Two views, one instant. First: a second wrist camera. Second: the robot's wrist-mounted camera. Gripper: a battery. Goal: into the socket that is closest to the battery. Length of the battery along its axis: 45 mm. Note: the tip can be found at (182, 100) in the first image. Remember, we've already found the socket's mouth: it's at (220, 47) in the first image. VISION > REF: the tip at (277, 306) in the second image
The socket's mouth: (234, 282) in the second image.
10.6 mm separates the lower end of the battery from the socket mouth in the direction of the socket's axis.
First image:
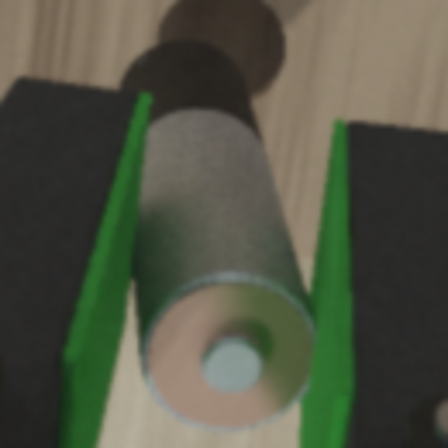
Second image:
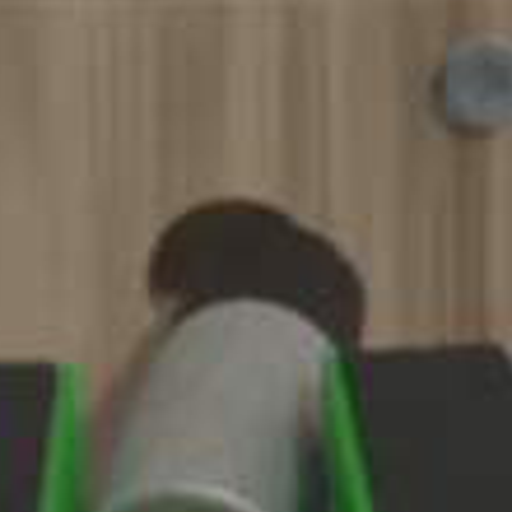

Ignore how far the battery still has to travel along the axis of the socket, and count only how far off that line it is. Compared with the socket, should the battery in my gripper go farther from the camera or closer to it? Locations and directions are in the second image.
It should go farther from the camera.
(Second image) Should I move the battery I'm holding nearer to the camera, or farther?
I should move it farther.
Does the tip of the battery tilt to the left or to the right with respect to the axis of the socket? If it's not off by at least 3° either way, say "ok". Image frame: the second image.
Right
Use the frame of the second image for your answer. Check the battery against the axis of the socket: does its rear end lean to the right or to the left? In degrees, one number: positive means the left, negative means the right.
8
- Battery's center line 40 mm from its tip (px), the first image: (225, 326)
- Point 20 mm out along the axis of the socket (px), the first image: (206, 128)
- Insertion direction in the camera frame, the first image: [0.01, -0.17, 0.99]
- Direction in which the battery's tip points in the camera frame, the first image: [-0.13, -0.18, 0.98]
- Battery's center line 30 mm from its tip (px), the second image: (219, 485)
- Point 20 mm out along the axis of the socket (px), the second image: (243, 378)
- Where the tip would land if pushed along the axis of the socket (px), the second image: (270, 259)
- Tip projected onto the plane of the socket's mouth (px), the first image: (191, 59)
